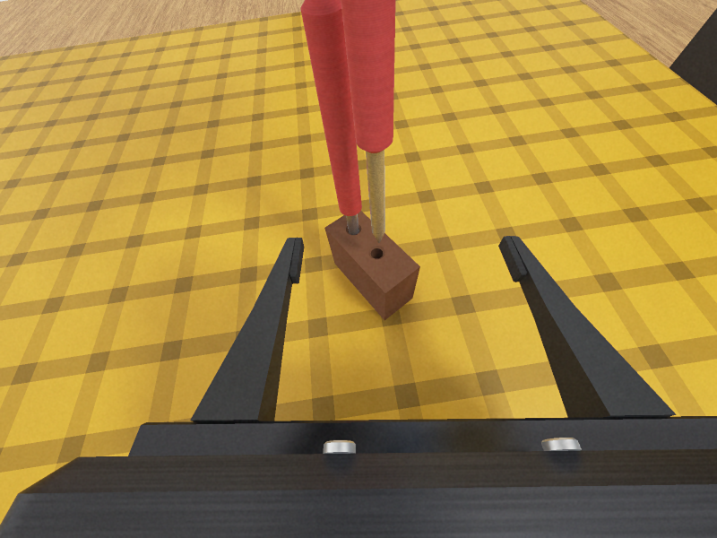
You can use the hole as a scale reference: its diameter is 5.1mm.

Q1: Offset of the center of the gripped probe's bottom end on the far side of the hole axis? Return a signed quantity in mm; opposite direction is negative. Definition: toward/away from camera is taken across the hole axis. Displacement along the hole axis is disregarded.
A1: -3.5
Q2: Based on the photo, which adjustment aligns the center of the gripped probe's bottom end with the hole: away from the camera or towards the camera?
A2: away
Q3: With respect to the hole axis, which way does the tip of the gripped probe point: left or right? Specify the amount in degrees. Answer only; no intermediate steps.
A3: 1° right
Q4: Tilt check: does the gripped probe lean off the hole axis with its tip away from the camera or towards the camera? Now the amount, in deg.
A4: 2° towards
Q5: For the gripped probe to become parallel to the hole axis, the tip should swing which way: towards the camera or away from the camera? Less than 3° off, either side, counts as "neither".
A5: neither
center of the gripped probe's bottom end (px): (379, 242)
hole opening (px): (376, 252)
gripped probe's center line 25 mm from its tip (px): (376, 191)
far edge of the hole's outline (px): (376, 247)
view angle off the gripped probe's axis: 36°
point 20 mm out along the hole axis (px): (376, 221)
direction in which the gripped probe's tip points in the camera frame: [0.09, 0.51, 0.86]
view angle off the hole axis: 32°
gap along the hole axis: 12.4 mm
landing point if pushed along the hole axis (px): (379, 259)
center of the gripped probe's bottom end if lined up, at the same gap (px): (376, 234)
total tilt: 2°
